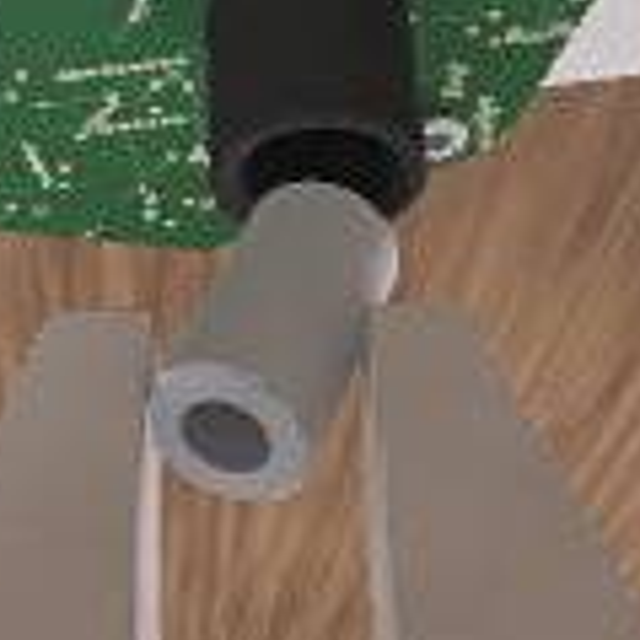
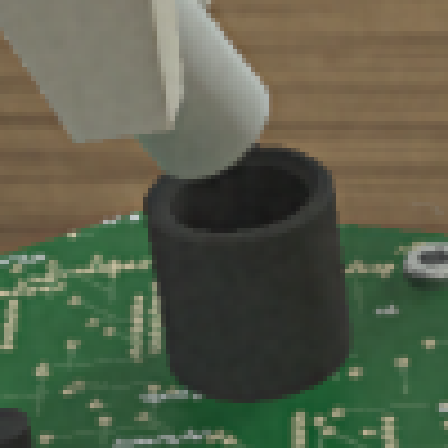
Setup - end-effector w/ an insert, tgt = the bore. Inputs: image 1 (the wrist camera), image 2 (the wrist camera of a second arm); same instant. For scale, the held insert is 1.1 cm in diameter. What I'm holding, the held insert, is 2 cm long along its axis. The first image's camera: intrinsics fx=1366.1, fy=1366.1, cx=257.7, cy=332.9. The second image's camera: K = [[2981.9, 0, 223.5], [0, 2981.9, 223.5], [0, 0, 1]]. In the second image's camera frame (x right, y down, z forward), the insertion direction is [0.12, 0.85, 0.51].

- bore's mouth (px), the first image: (318, 185)
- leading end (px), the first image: (322, 247)
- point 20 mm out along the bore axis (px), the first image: (334, 431)
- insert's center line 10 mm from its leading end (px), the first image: (277, 335)
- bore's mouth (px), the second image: (237, 189)
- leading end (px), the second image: (210, 124)
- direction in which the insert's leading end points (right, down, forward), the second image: [0.48, 0.55, 0.68]
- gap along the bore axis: 6.4 mm
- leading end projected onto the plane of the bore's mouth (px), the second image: (220, 190)
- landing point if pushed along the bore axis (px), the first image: (318, 173)
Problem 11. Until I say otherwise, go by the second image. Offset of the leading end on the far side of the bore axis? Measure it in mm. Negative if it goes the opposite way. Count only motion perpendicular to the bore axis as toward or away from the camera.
0.2
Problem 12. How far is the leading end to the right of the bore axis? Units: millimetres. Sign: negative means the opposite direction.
-1.5
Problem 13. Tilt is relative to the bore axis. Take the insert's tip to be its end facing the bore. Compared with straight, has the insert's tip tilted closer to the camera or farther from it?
Farther from the camera.
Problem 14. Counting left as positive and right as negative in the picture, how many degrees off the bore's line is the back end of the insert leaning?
23°
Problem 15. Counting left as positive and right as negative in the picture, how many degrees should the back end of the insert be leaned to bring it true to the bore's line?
-23°
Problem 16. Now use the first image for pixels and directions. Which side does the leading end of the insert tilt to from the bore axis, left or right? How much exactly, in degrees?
19° right
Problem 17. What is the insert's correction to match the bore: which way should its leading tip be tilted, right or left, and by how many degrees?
Left, 19 degrees
